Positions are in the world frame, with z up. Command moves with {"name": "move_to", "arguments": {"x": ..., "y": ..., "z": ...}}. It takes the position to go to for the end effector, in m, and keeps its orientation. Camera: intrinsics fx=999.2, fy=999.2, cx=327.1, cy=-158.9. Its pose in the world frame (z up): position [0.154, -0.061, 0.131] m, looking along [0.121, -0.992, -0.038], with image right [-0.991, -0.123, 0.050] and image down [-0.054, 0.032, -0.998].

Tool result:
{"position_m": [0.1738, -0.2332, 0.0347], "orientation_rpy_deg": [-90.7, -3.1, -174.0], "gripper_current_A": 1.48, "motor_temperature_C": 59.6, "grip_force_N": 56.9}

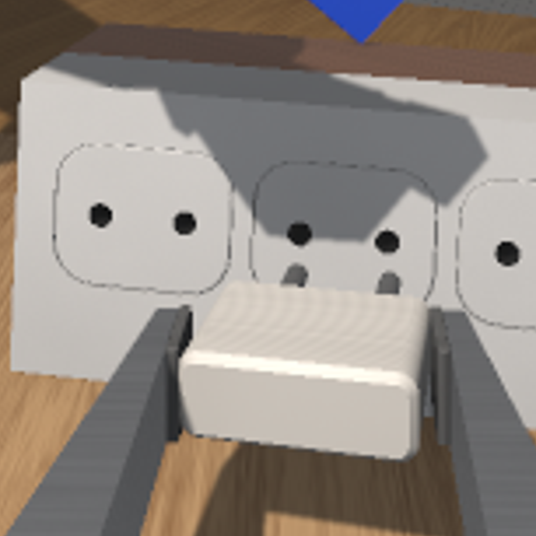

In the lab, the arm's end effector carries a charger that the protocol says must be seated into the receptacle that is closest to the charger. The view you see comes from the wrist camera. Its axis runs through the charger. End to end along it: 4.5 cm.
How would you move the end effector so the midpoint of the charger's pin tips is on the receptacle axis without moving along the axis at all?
{"name": "move_to", "arguments": {"x": 0.1752, "y": -0.2332, "z": 0.0367}}
